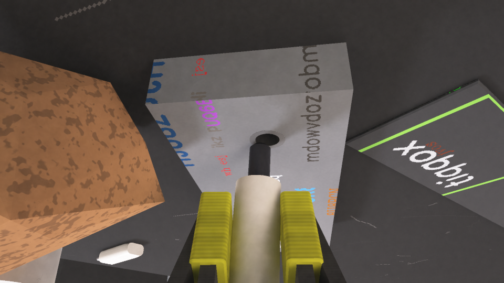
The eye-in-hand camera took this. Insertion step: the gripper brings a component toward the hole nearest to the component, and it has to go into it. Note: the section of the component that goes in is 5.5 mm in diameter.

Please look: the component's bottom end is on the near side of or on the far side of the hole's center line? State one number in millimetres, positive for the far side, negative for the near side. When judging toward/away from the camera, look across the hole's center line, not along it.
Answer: +2.9
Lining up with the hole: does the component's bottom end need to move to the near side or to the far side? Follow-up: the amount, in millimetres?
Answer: near side, 2.9 mm
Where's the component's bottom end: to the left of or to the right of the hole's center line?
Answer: left
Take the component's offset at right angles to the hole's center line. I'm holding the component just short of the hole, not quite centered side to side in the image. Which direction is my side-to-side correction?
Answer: Rightward.
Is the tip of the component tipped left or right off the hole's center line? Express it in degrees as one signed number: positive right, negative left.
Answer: +2
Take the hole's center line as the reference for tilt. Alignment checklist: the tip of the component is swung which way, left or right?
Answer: right
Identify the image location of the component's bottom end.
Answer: (260, 146)
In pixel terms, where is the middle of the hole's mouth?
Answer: (267, 139)
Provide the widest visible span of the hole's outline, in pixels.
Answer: 24 px
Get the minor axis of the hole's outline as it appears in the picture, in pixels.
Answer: 12 px
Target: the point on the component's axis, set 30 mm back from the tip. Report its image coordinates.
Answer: (254, 263)
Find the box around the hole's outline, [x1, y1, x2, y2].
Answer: [255, 133, 279, 145]
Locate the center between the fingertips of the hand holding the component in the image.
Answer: (255, 208)
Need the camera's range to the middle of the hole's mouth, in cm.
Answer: 9.6 cm
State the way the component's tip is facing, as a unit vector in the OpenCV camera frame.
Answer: [0.05, -0.86, 0.50]
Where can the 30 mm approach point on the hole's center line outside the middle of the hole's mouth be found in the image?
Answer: (268, 259)
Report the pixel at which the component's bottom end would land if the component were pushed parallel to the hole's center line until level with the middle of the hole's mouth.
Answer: (260, 145)
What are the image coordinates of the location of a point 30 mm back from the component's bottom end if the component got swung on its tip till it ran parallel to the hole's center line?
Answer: (260, 263)
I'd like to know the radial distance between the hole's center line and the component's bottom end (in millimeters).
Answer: 3.4 mm
